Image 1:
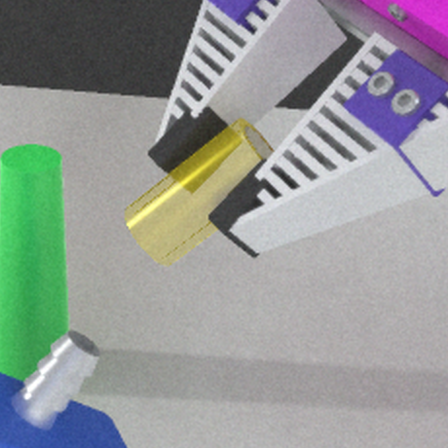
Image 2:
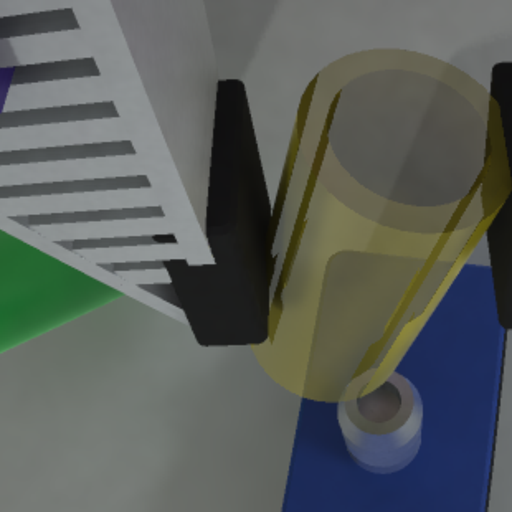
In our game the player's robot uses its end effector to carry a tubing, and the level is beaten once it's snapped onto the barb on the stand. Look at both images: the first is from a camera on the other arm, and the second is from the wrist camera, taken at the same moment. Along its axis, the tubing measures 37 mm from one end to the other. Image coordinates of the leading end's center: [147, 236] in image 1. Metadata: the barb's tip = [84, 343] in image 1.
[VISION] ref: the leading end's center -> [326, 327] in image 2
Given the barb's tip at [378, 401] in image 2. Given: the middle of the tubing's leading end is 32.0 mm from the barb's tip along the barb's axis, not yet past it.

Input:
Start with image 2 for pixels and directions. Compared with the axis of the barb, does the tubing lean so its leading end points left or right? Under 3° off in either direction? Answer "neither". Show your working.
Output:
Leading end at [326, 327]
30 mm back along its center line: [389, 183]
If it were straight, that would be at [295, 207]
The difference has a component of 97.1 px right
At about 11.71 px/mm, that's 97.1 / 11.71 = 8.3 mm
Its rear end leans asin(8.3 / 30) = 16° that way, so its leading end points left
Answer: left
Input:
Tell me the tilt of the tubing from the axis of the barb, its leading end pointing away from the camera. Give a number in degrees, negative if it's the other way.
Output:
-3
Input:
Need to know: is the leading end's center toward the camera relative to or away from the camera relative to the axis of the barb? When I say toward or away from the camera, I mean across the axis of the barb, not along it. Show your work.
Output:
Image 2: leading end at [326, 327], barb at [378, 401]
Image 1: leading end at [147, 236], barb at [84, 343]
Let g be the gap along the axis, d the offset away from image 2's camera, and s the offset to the right in image 2
s ≈ -5.0 mm
In image 2 it looks 9.1 mm out along the axis: 0.26 g + 0.96 d + 0.07 s = 9.1
In image 1 it looks 31.5 mm out along the axis: 0.94 g + 0.28 d - 0.19 s = 31.5
Solving: g = 32.2 mm, d = 1.1 mm
Answer: away
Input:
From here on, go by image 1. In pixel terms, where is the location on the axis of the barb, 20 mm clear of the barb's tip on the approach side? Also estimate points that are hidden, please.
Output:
[128, 284]
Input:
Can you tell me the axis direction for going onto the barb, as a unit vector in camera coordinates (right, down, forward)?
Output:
[-0.57, 0.77, 0.28]
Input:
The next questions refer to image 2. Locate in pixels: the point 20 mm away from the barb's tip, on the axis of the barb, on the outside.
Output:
[374, 361]
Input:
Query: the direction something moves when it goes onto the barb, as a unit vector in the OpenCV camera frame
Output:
[0.08, 0.44, 0.90]
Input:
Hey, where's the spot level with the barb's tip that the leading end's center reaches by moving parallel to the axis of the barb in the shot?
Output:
[344, 399]
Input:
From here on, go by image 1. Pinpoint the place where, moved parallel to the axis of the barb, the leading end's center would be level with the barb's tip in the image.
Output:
[76, 331]
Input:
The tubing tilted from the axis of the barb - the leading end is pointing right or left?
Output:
left
